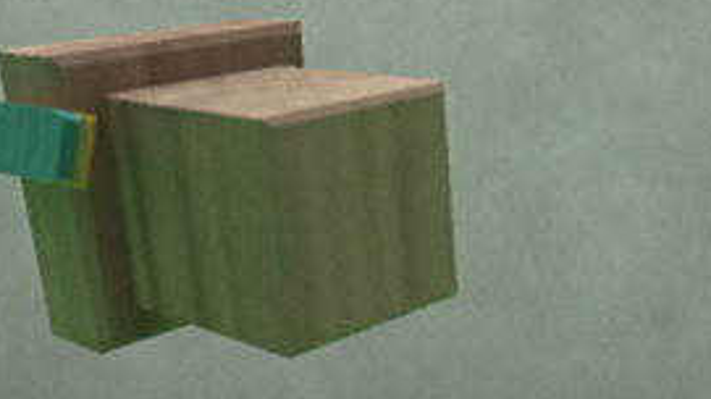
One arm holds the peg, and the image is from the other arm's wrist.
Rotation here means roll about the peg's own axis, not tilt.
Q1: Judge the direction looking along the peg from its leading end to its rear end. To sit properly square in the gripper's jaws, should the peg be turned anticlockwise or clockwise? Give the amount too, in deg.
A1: Clockwise, 20 degrees
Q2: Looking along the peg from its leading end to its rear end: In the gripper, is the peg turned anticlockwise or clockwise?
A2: Anticlockwise
